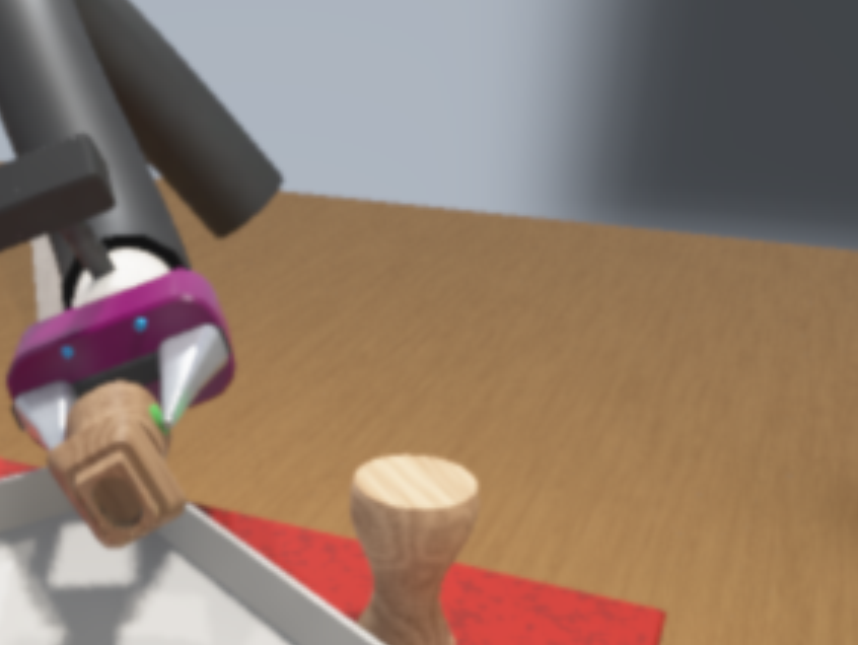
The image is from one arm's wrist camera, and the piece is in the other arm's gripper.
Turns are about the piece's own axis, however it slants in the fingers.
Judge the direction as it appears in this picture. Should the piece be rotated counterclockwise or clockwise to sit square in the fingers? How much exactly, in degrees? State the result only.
9 deg clockwise
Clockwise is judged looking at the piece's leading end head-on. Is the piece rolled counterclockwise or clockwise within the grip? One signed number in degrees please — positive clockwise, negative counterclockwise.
-9
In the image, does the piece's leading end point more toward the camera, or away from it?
toward
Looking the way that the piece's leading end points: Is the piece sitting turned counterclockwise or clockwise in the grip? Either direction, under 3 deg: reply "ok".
clockwise
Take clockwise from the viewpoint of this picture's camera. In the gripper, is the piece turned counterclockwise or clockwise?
counterclockwise
